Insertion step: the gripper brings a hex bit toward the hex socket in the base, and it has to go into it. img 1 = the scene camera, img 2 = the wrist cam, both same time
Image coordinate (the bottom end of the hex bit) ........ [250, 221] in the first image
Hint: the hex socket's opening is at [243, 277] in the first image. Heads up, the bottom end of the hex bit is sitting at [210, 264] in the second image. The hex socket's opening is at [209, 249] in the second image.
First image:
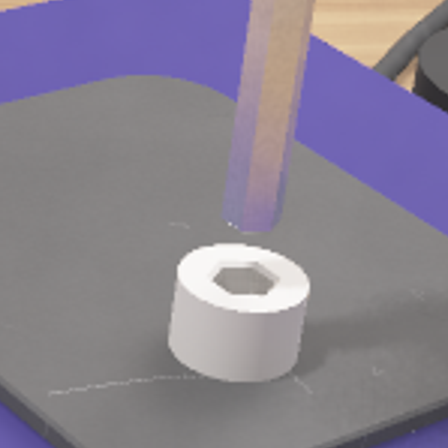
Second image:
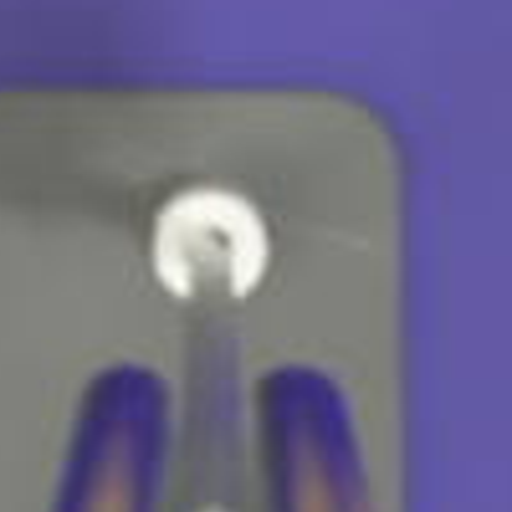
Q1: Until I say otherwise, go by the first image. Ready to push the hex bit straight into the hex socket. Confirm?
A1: Yes. It's lined up and straight, so push it straight in.
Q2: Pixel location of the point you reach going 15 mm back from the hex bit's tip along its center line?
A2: [268, 99]
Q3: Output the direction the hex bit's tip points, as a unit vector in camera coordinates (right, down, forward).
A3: [-0.10, 0.86, 0.50]
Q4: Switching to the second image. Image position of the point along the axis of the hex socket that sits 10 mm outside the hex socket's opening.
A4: [209, 270]
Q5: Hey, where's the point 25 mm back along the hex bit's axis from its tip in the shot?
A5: [211, 327]
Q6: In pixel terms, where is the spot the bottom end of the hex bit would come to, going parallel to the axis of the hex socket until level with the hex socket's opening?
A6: [211, 250]
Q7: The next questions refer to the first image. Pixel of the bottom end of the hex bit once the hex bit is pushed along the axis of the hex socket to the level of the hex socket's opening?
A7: [241, 277]
